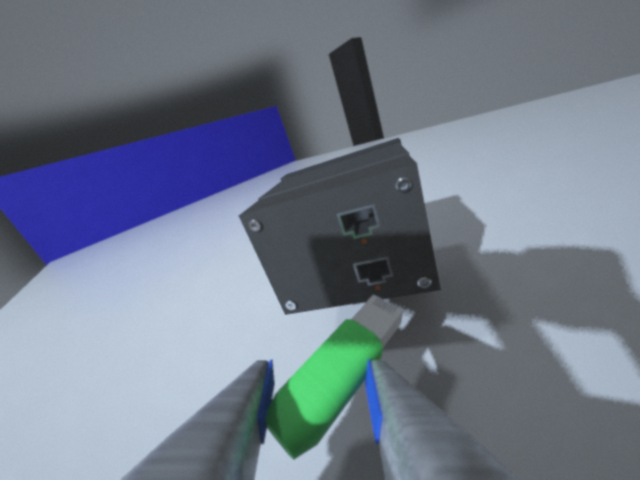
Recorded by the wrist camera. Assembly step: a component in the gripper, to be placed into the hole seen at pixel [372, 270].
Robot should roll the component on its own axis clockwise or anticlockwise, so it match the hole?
anticlockwise

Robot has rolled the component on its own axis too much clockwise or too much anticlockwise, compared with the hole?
clockwise

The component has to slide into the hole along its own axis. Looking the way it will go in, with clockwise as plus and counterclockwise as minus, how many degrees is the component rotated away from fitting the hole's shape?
+18°

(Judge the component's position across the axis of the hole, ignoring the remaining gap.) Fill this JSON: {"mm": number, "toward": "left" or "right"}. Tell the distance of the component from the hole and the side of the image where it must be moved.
{"mm": 4.5, "toward": "left"}

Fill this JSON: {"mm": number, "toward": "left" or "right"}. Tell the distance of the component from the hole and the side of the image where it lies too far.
{"mm": 4.5, "toward": "right"}

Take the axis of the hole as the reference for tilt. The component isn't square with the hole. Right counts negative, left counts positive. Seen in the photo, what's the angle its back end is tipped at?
34°

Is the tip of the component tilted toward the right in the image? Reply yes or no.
yes

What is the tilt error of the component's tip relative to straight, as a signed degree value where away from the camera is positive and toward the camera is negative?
-7°

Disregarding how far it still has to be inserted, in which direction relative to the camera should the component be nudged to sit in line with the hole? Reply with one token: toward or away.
toward
